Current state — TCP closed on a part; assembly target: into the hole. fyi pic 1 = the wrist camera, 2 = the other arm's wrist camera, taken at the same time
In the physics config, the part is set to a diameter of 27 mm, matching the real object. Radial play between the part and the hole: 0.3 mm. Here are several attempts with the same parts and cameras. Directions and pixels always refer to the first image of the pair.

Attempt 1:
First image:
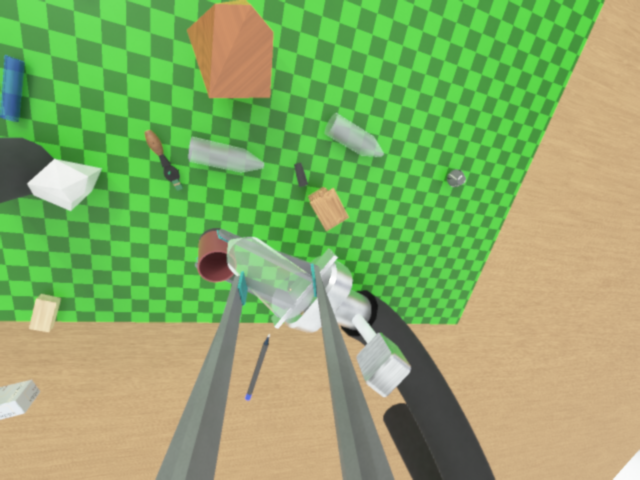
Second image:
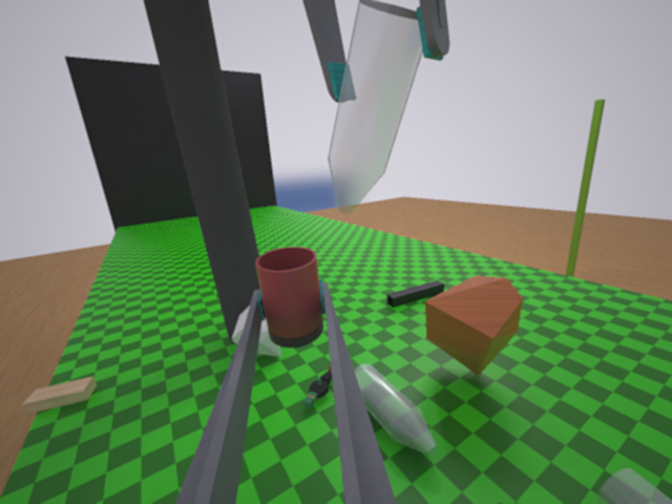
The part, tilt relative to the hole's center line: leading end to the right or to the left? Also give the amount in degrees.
19.2° left
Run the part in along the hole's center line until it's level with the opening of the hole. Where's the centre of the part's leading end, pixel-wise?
(230, 232)
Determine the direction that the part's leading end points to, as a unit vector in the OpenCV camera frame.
[-0.62, -0.33, 0.71]
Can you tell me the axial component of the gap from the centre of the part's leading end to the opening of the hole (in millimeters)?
19.3

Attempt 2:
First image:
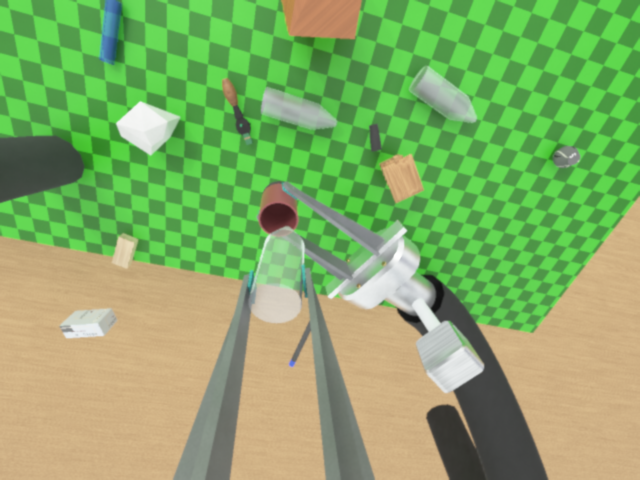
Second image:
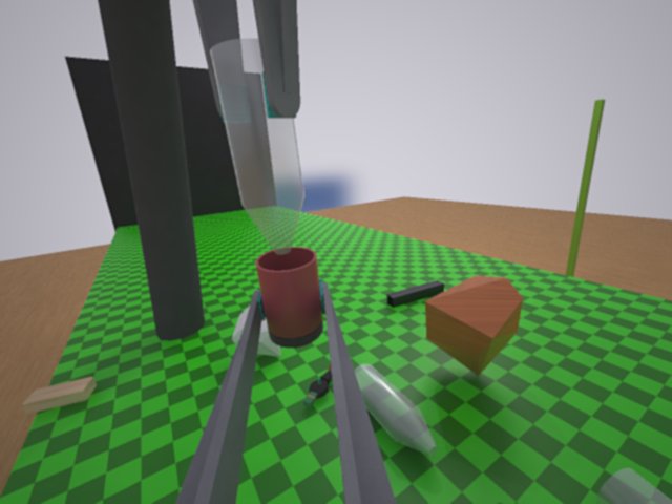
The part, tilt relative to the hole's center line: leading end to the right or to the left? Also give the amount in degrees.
4.9° right
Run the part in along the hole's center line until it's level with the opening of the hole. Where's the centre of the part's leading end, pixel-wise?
(287, 225)
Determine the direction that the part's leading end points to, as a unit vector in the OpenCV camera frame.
[-0.02, -0.50, 0.87]
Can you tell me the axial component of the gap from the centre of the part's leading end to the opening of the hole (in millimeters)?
6.8

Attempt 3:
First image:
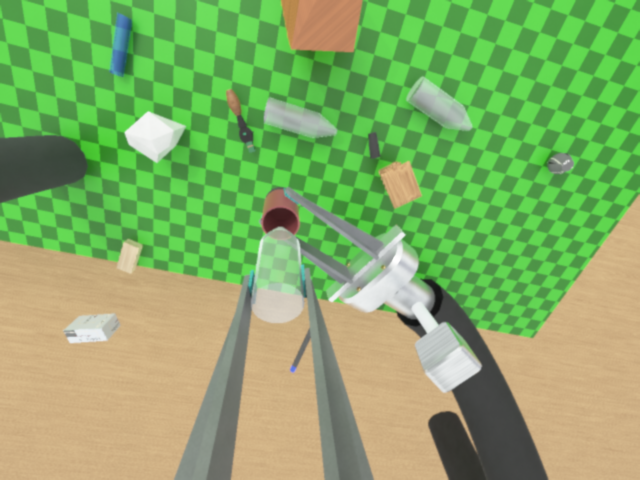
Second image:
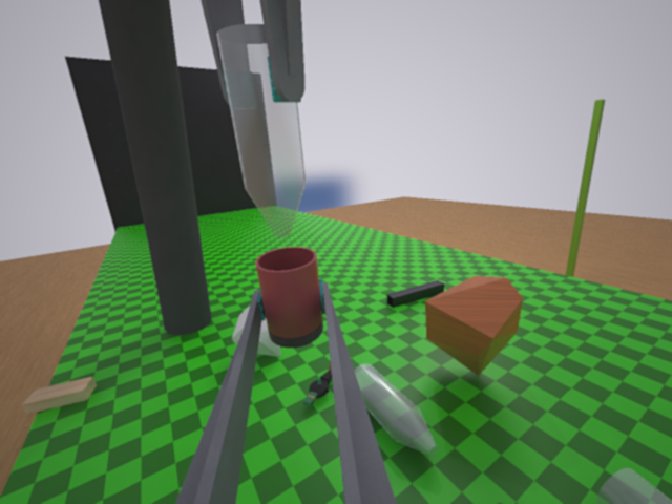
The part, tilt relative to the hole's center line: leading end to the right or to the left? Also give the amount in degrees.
0.0°
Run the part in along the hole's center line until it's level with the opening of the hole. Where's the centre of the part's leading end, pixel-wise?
(280, 223)
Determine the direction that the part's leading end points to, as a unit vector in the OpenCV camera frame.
[-0.10, -0.49, 0.86]
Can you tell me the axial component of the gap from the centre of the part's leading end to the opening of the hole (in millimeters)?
12.0

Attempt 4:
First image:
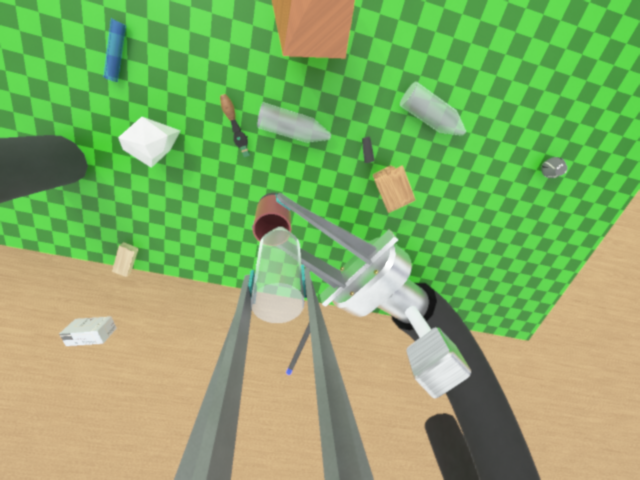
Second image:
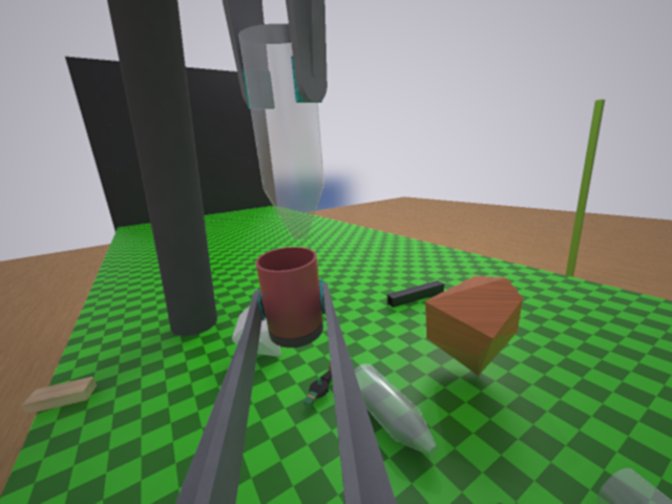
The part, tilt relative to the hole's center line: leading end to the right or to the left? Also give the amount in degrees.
0.0°
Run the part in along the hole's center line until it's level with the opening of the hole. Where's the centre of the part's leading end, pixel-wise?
(280, 224)
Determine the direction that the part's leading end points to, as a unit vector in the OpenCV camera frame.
[-0.10, -0.49, 0.86]
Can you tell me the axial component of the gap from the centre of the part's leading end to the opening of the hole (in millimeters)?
11.2

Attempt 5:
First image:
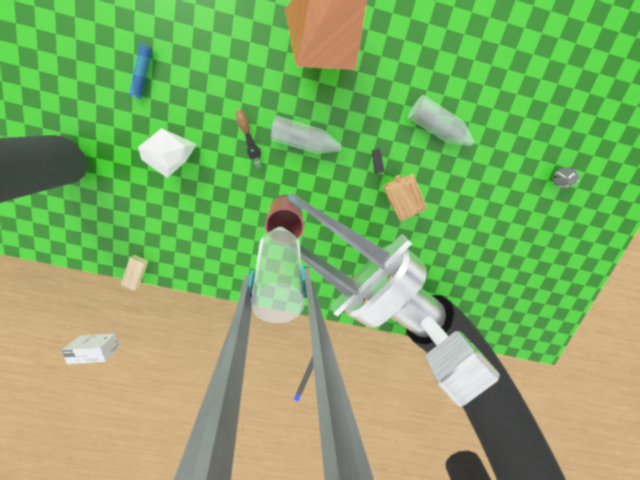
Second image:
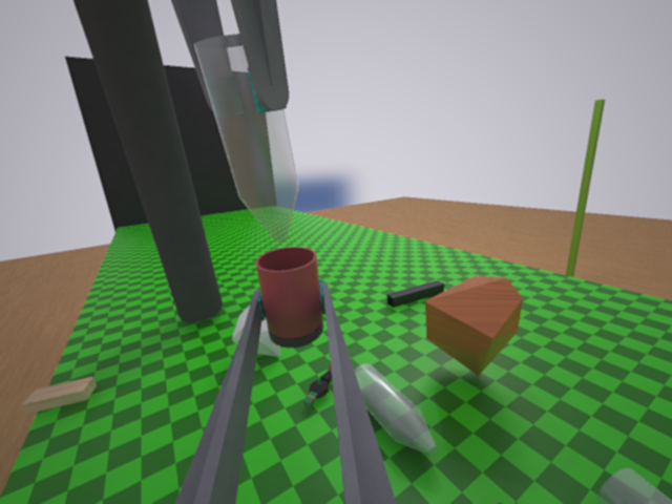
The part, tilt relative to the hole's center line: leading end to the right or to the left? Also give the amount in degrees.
2.3° left
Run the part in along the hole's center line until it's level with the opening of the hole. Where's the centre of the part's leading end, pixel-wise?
(280, 226)
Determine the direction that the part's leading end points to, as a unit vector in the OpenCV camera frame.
[-0.10, -0.49, 0.86]
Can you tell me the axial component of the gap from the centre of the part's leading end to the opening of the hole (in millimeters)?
9.8
